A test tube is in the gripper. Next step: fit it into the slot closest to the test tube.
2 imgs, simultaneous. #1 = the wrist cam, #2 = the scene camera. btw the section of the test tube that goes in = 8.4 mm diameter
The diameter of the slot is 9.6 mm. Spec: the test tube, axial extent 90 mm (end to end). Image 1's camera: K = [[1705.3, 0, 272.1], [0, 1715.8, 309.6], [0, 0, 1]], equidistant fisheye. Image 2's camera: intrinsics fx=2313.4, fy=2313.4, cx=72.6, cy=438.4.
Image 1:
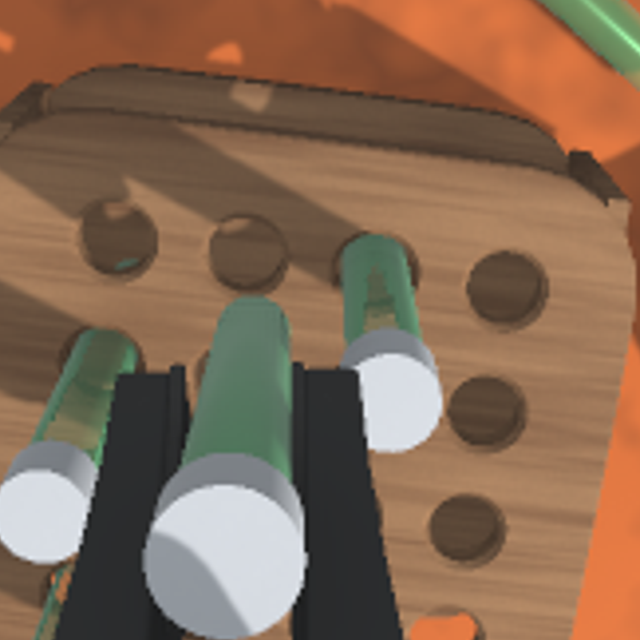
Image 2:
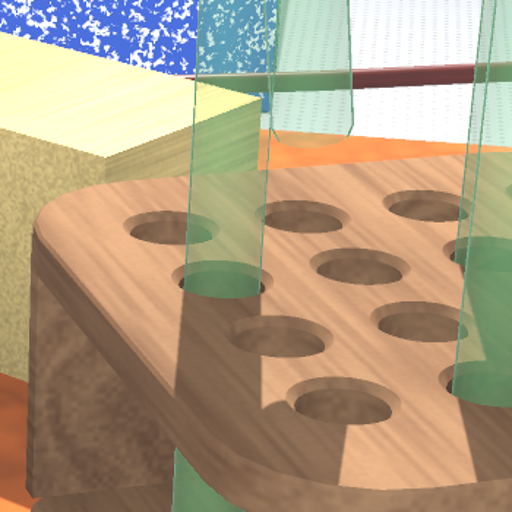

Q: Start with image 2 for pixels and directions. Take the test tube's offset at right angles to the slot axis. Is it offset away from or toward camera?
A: Away
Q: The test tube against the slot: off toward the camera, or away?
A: away
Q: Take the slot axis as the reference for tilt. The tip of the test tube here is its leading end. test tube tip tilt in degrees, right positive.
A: 6.8
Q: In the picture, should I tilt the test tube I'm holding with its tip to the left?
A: Yes
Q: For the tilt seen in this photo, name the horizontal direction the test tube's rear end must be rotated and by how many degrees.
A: Right, 6.8°
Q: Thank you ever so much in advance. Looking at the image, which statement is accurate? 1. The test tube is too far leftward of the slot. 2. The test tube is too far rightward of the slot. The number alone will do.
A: 2
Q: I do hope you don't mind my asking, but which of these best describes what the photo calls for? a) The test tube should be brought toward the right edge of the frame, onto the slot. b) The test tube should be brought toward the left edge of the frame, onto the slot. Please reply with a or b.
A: b
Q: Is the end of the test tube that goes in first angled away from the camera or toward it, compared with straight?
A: away
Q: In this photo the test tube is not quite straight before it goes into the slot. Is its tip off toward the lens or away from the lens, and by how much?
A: Away from the lens, 2.9°
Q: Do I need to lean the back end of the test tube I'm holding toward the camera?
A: No.
